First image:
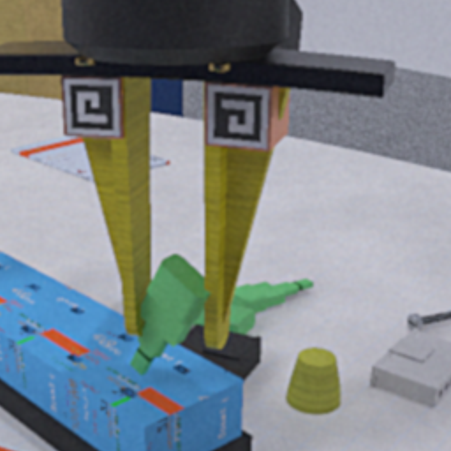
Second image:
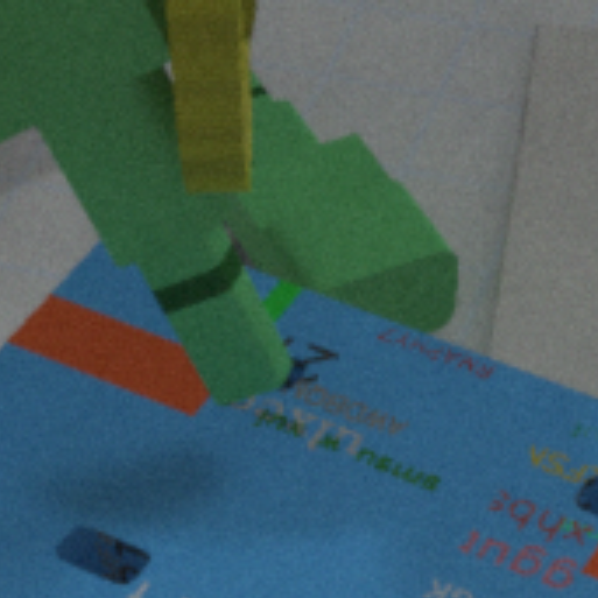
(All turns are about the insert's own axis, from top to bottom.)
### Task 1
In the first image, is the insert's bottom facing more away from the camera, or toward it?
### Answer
away
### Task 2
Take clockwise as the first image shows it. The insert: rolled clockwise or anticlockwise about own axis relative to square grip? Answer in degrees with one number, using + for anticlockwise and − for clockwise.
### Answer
-21
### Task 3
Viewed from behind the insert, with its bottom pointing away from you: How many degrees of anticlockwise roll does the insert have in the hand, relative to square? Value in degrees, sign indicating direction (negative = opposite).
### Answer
-21
